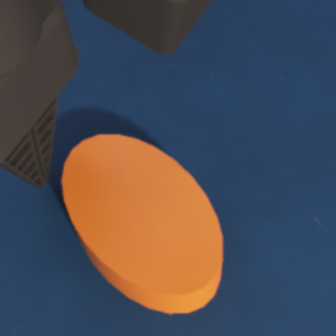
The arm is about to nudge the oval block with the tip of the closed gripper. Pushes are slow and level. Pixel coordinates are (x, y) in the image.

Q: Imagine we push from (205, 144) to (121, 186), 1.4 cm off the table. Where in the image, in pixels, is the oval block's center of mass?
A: (142, 220)

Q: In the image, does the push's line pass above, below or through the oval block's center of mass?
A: Above it

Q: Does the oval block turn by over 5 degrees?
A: Yes
